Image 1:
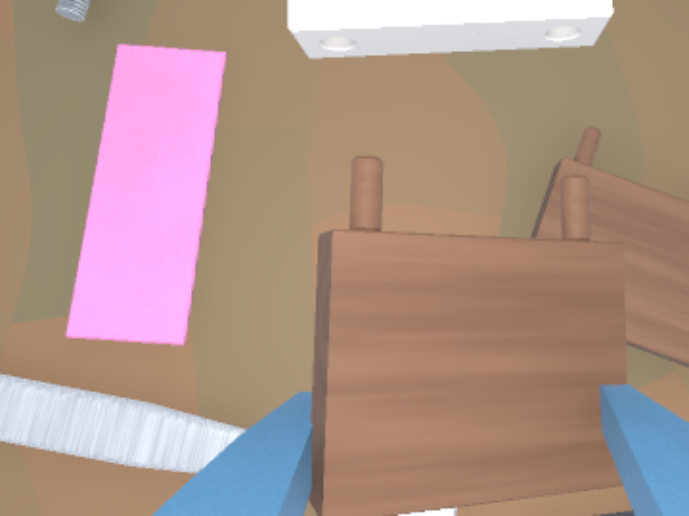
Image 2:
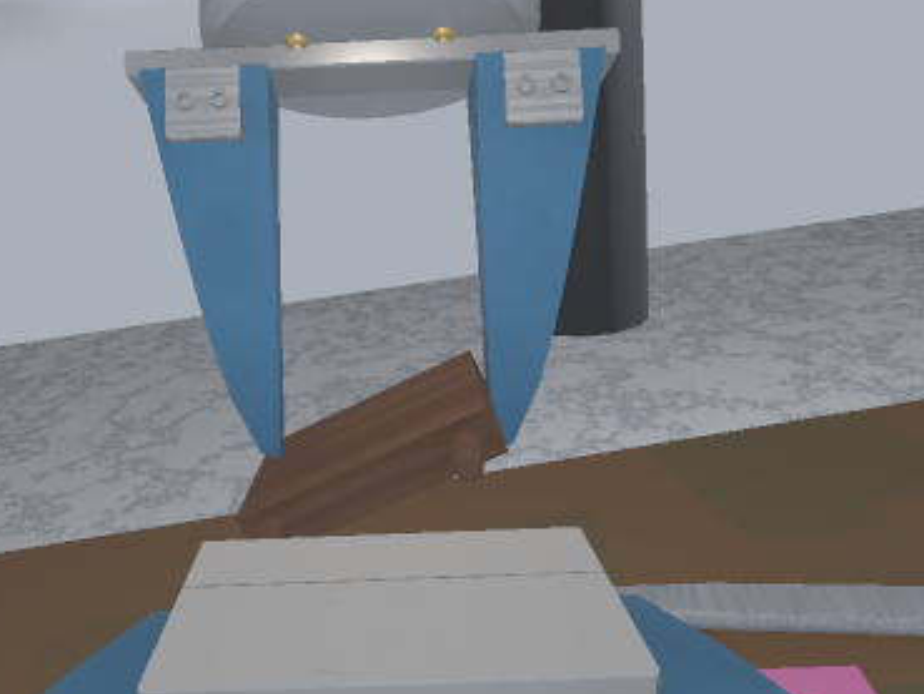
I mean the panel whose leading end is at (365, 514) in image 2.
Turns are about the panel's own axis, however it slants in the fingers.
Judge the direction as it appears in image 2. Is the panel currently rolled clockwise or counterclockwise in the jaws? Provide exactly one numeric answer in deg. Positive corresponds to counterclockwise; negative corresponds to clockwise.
24
